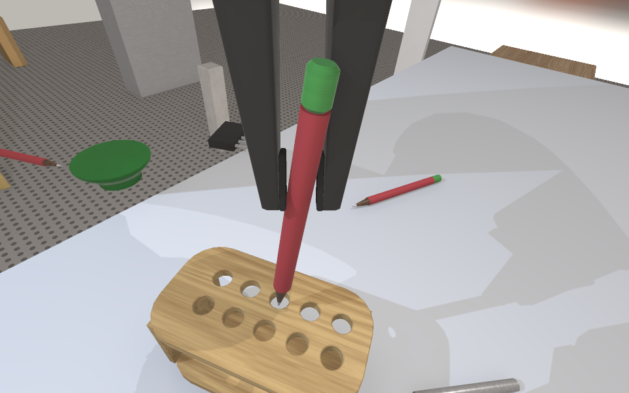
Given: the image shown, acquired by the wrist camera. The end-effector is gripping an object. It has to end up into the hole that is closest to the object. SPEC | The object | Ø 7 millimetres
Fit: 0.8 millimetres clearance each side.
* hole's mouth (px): (279, 299)
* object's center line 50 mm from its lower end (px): (293, 226)
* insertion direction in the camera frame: [-0.07, 0.75, 0.66]
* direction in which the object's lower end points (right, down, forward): [-0.17, 0.73, 0.66]
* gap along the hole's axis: 0.10 cm
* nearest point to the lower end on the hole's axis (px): (279, 297)
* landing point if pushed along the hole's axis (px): (278, 306)
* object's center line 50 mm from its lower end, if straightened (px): (276, 223)
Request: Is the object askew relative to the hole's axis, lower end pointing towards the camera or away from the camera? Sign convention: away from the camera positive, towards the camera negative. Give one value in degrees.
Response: +1
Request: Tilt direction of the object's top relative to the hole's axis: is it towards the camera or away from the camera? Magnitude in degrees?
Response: towards, 1°
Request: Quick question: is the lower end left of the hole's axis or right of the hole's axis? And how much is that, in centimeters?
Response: left, 0.06 cm
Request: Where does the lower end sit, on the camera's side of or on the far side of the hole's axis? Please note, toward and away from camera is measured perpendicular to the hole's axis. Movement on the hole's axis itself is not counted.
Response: camera's side
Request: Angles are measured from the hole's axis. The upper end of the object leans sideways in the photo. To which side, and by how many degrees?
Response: Right, 6°
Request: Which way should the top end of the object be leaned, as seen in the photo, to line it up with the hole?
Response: Left
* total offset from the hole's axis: 0.32 cm
